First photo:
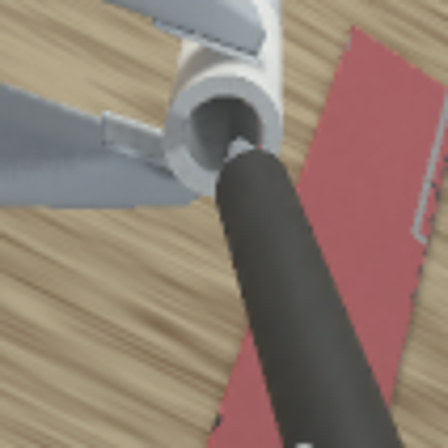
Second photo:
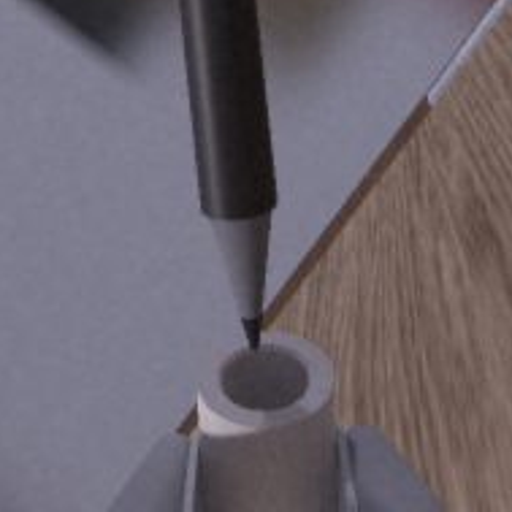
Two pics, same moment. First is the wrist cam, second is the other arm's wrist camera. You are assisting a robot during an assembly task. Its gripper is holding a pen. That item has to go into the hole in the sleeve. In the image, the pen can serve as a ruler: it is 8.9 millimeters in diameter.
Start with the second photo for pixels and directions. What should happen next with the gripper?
Swing the pen's back end 4 degrees to the right and 8 degrees toward the viewer, pivoting on its leading end. Shift the pen 1.1 mm to the right and 1.4 mm toward the viewer. Then slide it straight in.
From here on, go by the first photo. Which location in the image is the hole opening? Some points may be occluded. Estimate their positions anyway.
(222, 135)
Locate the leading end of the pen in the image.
(235, 138)
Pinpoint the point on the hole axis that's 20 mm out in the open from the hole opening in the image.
(215, 201)
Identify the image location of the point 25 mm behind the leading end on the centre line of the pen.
(263, 220)
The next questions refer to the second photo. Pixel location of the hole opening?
(265, 375)
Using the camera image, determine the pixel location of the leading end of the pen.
(254, 349)
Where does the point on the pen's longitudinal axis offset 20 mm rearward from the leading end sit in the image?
(235, 172)
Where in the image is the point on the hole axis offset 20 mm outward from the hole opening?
(258, 206)
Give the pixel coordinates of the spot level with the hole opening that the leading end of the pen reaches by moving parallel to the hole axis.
(255, 367)
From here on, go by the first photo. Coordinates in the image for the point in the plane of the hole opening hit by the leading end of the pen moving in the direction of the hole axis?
(235, 131)
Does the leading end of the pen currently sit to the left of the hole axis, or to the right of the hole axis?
right
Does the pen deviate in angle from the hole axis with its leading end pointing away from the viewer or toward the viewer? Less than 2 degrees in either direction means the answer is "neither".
neither
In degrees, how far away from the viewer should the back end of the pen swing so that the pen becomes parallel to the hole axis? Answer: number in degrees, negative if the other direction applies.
1
